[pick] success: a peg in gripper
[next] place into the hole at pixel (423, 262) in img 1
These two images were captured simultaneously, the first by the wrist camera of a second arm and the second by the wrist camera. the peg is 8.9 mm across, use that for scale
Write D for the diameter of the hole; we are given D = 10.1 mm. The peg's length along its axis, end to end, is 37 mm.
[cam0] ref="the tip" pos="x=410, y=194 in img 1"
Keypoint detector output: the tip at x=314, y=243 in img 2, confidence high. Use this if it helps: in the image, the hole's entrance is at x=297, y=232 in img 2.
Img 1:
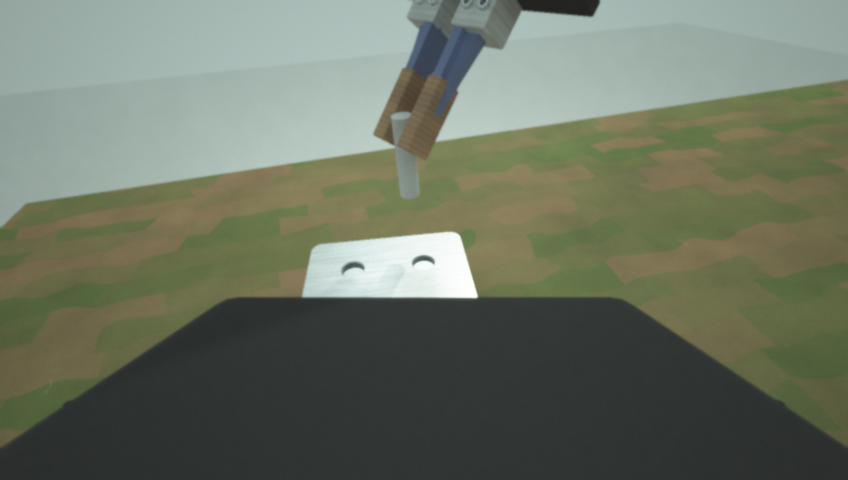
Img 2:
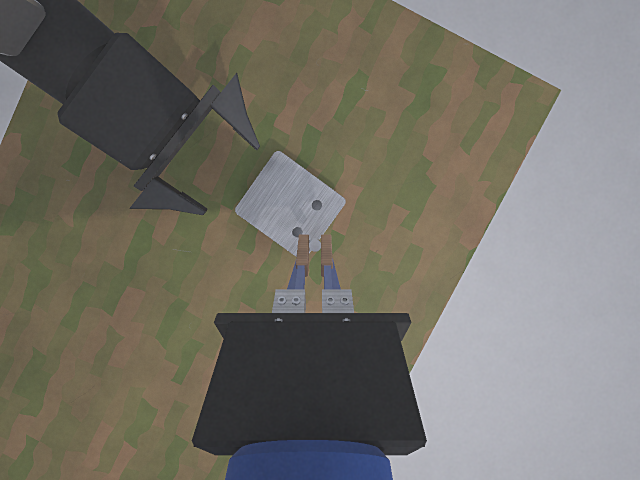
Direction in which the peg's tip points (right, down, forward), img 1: [0.07, 0.80, 0.59]

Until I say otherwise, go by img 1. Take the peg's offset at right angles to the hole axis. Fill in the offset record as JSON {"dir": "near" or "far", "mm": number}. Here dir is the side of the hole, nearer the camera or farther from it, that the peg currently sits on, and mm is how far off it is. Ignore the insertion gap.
{"dir": "far", "mm": 19.6}

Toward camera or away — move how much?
19.6 mm toward the camera.
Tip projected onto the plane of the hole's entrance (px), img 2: x=315, y=241
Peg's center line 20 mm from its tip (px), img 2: x=314, y=244
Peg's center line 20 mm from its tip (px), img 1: x=405, y=154
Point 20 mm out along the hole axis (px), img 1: x=421, y=227
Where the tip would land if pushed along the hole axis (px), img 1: x=413, y=237
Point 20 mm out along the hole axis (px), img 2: x=294, y=232

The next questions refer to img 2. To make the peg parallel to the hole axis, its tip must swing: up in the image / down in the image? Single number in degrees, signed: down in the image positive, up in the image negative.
-0.9
